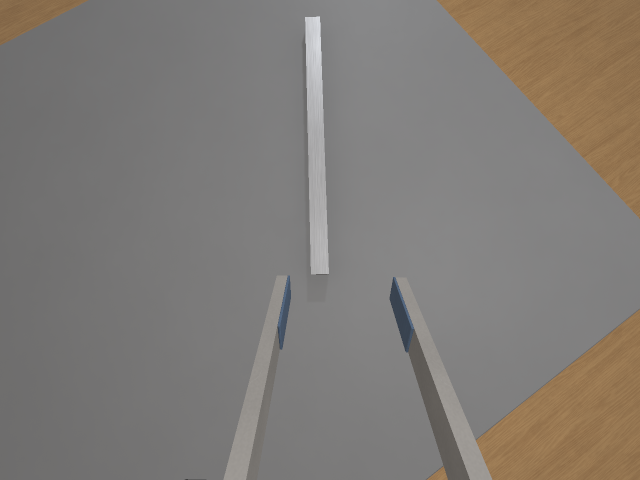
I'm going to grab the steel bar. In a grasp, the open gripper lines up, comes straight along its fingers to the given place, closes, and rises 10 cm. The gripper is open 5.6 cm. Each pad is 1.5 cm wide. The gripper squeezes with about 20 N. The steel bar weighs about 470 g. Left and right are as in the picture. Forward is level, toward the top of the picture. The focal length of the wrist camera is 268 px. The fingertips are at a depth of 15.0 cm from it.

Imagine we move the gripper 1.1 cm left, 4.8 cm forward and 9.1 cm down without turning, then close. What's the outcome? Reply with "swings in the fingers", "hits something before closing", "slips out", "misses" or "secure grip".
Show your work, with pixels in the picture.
Open fingertips: [291, 234] and [351, 235]
Their height above the table: 1.1 cm
Way in: clear.
The fingers overlap it by 1.0 cm from their tips.
Width at the pads: 1.6 cm
Once gripped, the pads press on it head-on.
Weight: about 470 g
Center of mass: [316, 137]
That's more twist than the pads can resist.
Answer: swings in the fingers

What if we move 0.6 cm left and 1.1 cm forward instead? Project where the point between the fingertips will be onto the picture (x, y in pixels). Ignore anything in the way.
[329, 267]

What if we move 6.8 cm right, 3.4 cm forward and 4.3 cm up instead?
[506, 205]

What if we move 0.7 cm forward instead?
[340, 273]

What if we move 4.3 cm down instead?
[336, 287]

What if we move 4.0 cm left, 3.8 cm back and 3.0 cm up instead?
[252, 376]

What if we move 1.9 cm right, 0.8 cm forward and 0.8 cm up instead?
[377, 271]

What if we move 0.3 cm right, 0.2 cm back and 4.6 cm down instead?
[340, 290]

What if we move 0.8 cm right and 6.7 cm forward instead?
[351, 174]
